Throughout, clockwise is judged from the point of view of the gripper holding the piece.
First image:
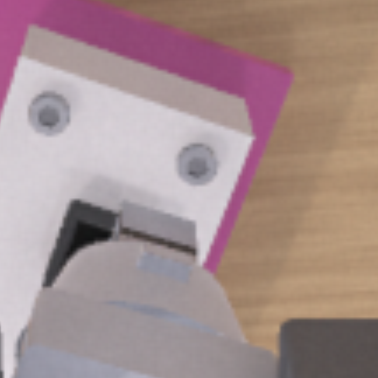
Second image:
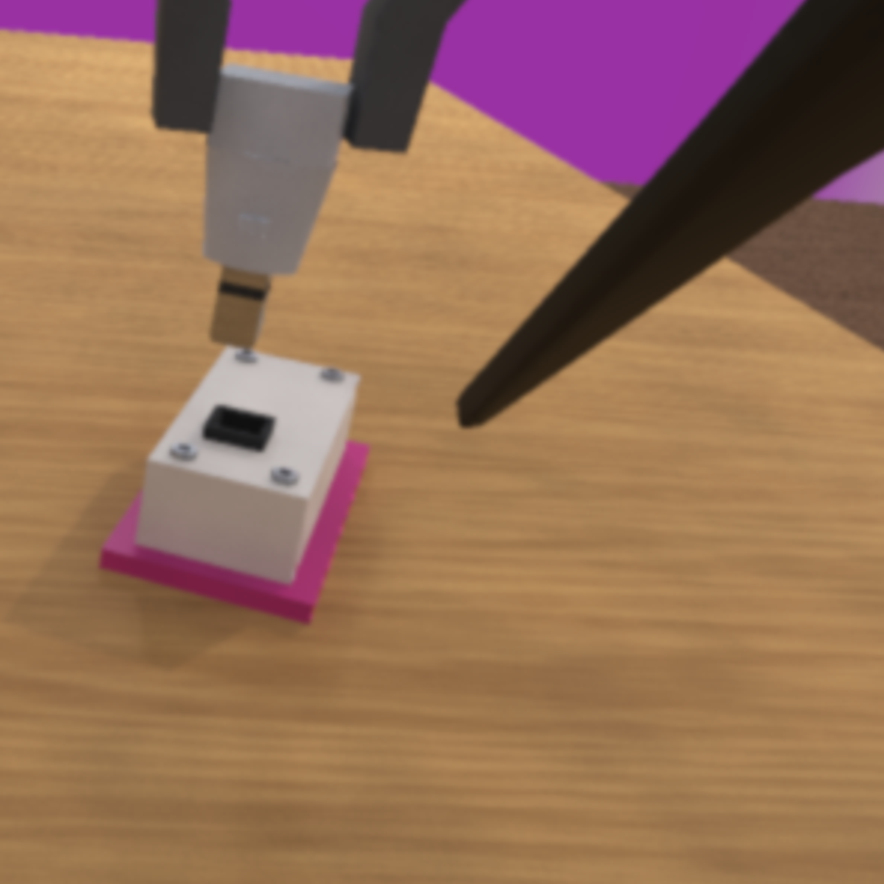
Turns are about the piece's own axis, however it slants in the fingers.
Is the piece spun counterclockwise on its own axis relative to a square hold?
No
